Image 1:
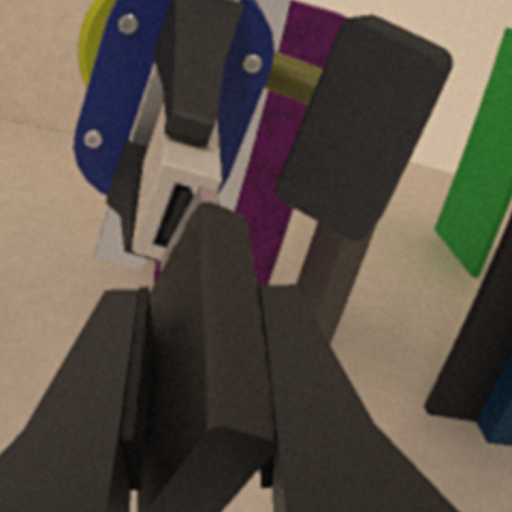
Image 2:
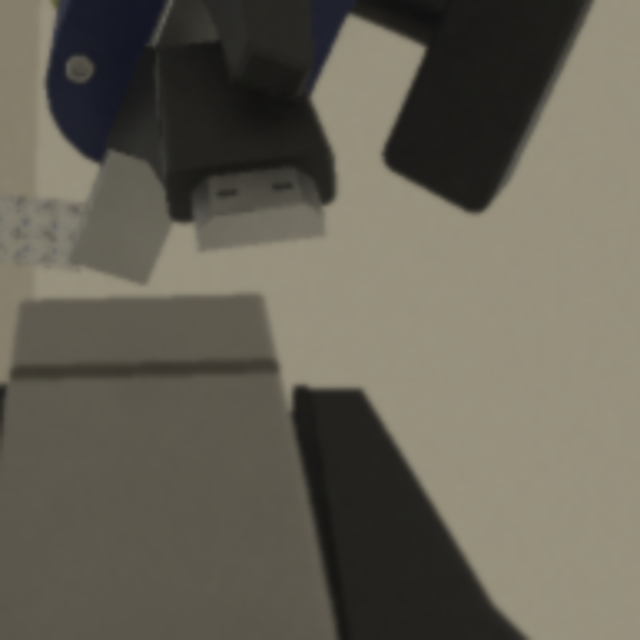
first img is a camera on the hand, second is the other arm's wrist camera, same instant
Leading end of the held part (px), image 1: (193, 226)
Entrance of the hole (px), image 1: (175, 217)
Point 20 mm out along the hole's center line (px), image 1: (172, 279)
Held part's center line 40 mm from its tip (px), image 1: (200, 422)
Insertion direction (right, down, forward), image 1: [0.03, -0.53, 0.84]
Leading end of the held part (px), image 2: (260, 227)
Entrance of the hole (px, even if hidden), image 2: (142, 350)
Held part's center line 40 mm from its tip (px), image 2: (227, 86)
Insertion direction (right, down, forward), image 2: [0.02, 0.50, -0.86]
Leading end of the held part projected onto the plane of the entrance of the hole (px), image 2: (291, 353)
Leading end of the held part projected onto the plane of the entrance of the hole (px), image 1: (193, 157)
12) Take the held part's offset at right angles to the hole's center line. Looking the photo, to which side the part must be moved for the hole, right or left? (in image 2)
Left
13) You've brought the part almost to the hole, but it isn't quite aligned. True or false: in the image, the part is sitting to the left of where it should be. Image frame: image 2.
False
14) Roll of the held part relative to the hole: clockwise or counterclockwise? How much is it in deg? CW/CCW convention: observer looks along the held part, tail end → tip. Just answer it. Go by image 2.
Clockwise, 7°
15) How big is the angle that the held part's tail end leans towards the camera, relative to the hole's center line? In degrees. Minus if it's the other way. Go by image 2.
1
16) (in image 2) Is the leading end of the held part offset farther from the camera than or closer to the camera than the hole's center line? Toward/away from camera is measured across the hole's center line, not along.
Farther
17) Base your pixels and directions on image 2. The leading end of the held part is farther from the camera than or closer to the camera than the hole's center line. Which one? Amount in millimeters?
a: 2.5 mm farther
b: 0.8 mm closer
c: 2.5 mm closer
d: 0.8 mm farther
a
